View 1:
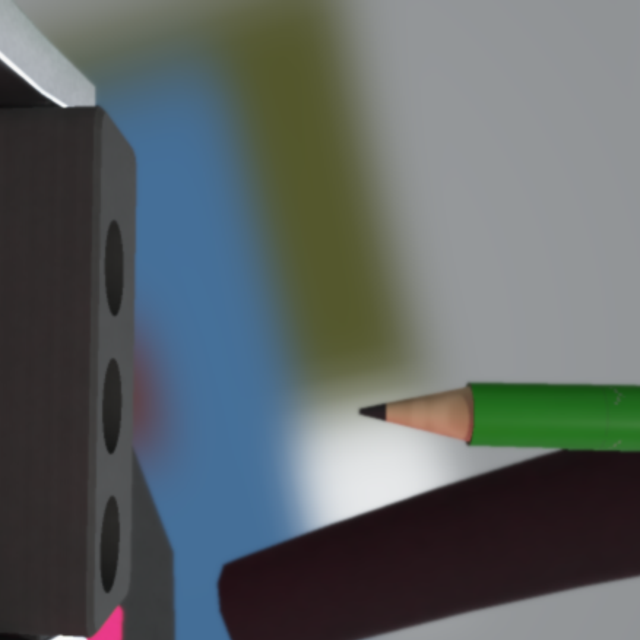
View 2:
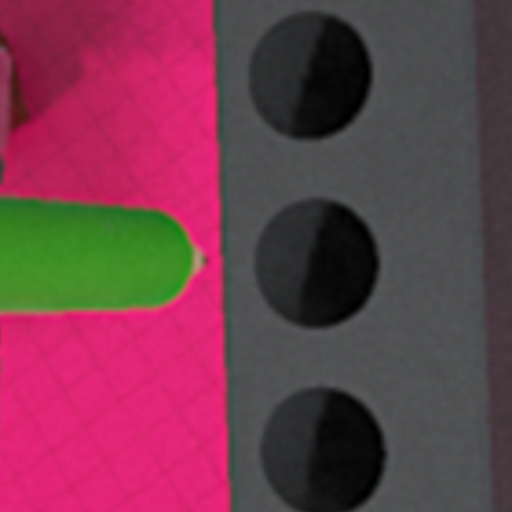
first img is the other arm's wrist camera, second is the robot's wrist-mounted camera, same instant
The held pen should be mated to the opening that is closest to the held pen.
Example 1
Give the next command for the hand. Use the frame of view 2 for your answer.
It's lined up and straight, so guide it straight in.
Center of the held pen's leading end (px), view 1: [358, 411]
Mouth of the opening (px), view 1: [112, 406]
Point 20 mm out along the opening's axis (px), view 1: [263, 409]
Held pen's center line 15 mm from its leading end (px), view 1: [482, 414]
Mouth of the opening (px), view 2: [316, 263]
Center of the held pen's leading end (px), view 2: [204, 260]
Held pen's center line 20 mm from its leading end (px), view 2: [114, 257]
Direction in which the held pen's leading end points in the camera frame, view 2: [0.37, 0.04, 0.93]
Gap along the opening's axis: 0.0321 m
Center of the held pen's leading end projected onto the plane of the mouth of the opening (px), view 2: [316, 263]
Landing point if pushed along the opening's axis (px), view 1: [112, 406]
